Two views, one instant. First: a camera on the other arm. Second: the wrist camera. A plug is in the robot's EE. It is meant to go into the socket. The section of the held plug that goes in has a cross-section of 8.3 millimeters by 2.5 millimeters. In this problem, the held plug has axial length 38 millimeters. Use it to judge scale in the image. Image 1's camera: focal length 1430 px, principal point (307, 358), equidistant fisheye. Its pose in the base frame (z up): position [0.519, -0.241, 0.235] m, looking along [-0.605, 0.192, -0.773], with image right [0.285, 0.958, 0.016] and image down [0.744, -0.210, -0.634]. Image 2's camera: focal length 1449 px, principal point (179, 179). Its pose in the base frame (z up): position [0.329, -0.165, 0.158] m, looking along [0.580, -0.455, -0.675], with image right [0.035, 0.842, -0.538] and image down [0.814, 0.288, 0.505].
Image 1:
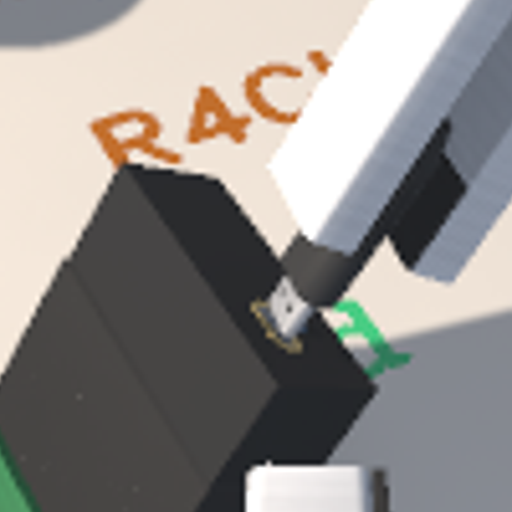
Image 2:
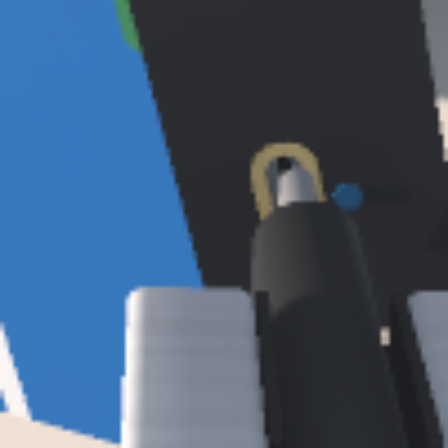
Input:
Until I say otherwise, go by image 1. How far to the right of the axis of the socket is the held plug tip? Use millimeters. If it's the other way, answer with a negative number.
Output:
0.1

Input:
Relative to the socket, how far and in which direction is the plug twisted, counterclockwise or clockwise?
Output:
It's twisted 14° clockwise.
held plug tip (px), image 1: (281, 319)
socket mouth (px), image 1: (276, 325)
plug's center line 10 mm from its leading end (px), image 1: (318, 267)
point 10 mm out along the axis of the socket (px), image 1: (311, 271)
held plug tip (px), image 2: (294, 215)
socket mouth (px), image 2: (291, 206)
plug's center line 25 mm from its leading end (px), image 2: (330, 441)
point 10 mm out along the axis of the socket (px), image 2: (302, 278)
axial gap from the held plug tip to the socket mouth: 1.3 mm
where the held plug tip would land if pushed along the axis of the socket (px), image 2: (292, 206)
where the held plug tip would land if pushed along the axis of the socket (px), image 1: (276, 326)
